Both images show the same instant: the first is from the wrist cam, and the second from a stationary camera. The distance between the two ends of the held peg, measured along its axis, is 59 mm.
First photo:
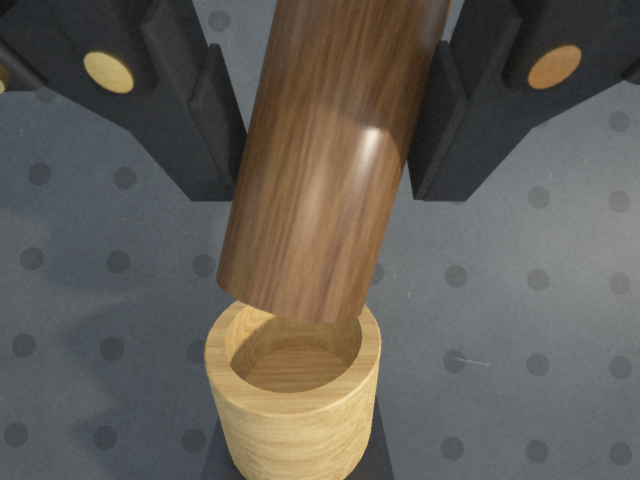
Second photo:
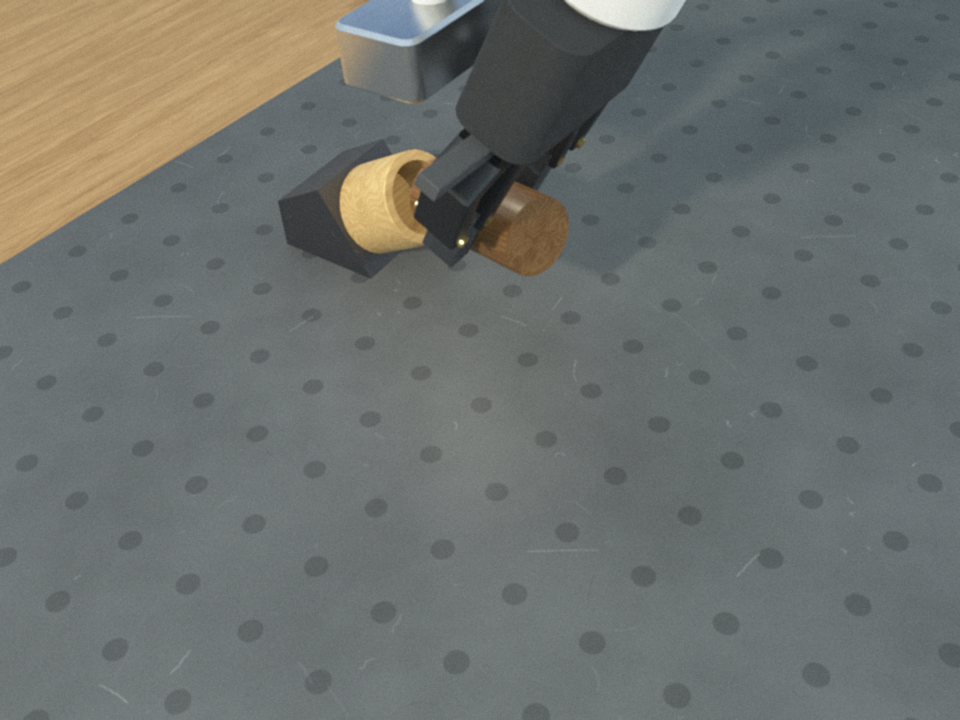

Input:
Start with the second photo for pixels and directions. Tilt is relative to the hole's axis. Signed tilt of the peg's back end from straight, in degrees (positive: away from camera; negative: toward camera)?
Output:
-9°
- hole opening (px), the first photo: (294, 330)
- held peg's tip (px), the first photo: (291, 288)
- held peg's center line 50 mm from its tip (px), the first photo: (354, 41)
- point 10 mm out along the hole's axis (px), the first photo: (291, 295)
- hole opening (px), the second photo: (421, 197)
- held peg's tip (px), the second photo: (441, 192)
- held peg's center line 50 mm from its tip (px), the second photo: (521, 229)
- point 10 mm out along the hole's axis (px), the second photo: (437, 193)
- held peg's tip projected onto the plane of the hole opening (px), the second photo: (421, 197)
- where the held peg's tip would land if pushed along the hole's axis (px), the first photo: (294, 330)
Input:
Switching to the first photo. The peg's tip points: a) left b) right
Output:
a
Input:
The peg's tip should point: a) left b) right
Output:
b
